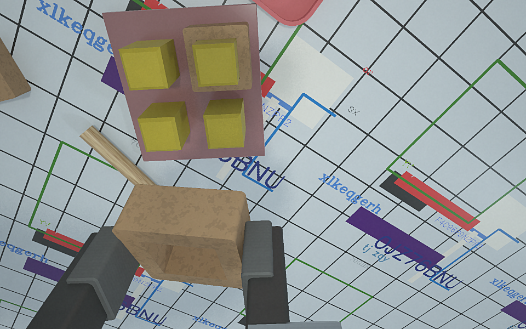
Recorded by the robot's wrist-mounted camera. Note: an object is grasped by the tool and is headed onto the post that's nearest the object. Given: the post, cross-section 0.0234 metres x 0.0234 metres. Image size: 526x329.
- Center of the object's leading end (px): (200, 218)
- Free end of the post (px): (223, 133)
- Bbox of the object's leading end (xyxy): [133, 183, 255, 246]
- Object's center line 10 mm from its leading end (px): (193, 242)
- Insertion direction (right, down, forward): [0.00, -0.50, 0.87]
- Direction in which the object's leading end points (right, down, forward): [0.13, -0.74, 0.65]
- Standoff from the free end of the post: 9.0 cm
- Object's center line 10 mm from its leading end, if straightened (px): (195, 237)
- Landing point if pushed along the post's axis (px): (225, 124)

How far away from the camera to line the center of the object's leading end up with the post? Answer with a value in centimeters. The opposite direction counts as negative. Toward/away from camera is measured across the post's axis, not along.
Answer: +0.6

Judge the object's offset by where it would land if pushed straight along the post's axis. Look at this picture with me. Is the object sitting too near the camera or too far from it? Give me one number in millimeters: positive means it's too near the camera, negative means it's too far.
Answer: +6 mm

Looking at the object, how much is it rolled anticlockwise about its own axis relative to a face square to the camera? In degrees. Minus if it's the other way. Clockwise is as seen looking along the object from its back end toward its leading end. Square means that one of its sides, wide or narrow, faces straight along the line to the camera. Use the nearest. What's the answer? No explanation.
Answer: +21

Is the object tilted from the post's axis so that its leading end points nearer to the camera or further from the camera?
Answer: Nearer

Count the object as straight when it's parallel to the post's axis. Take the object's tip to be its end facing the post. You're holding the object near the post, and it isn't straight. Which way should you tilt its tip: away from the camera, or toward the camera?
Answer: away
